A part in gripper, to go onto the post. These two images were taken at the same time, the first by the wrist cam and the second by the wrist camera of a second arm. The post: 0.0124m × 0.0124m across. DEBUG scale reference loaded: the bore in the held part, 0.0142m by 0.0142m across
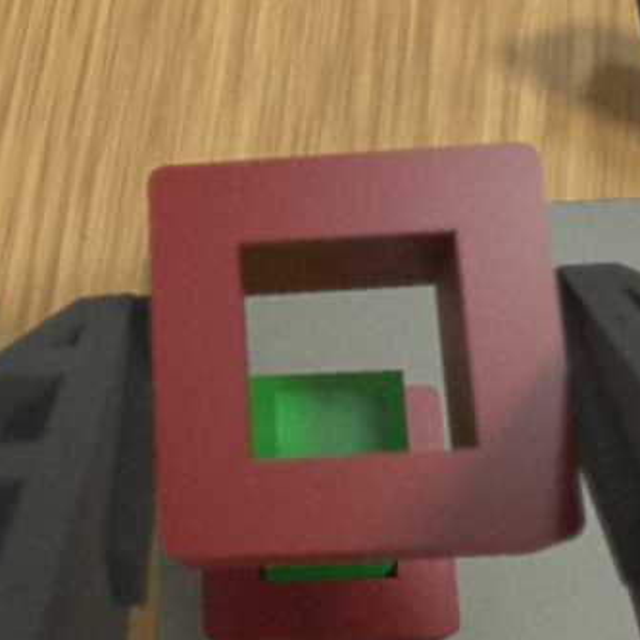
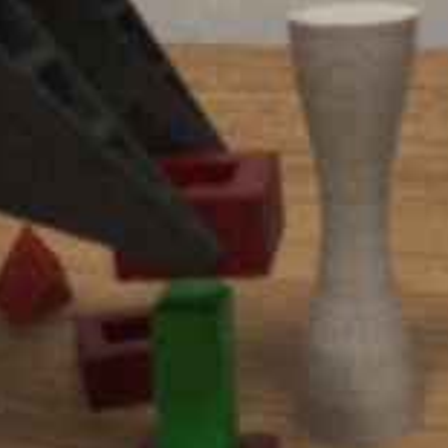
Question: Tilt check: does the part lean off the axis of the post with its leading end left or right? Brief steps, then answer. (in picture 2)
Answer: Leading end at (204, 253)
10 mm back along its center line: (197, 197)
If it were straight, that would be at (201, 197)
The difference has a component of 3.3 px left
At about 5.91 px/mm, that's 3.3 / 5.91 = 0.6 mm
Its tail end leans asin(0.6 / 10) = 3° that way, so its leading end points right
Answer: Right

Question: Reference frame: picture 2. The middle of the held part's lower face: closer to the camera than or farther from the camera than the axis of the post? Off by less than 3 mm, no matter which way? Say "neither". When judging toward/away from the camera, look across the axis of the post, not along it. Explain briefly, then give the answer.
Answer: Leading end at (204, 253), post at (190, 288)
Gap along the axis ≈ 7.1 mm
Pushed straight on, it lands at (206, 291)
Its miss has a component of 3.7 px closer to the camera
Scale that way ≈ 2.15 px/mm
Offset = 3.7 / 2.15 = 1.7 mm
Answer: neither

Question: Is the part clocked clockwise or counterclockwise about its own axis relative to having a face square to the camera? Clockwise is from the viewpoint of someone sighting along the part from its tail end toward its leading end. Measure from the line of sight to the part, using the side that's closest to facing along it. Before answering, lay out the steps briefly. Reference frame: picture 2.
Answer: Across its leading end, its midline runs from (131, 256) to (278, 250)
Square to the camera, that would run from (129, 261) to (278, 244)
So it's rolled about 12° clockwise
Answer: Clockwise

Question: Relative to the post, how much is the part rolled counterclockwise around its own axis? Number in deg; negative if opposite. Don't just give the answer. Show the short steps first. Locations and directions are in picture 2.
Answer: Across its leading end, its midline runs from (131, 256) to (278, 250)
Matched to the post, that would run from (131, 255) to (278, 250)
So it's rolled about 1° counterclockwise
Answer: +1
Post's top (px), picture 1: (331, 443)
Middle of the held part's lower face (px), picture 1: (346, 384)
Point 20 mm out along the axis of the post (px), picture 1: (337, 380)
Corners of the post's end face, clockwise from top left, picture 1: (274, 392), (381, 388), (389, 495), (279, 498)
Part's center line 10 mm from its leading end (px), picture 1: (352, 355)
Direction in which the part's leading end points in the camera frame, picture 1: [0.09, 0.28, 0.95]
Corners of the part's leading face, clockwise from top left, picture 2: (147, 231), (286, 224), (269, 278), (113, 283)
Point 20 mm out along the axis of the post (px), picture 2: (184, 179)
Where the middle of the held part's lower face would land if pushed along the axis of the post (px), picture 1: (343, 405)

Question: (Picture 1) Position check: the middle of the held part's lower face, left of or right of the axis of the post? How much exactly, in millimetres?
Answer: Right, 1.1 mm

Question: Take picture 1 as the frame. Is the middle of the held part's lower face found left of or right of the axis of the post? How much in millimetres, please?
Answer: Right, 1.1 mm
